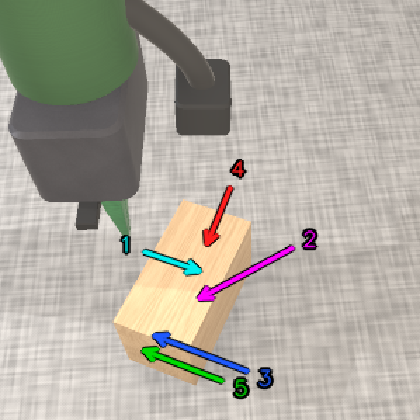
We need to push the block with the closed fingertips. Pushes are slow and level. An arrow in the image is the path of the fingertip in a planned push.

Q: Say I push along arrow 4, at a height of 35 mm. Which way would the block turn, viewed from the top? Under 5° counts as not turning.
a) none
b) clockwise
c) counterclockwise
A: a
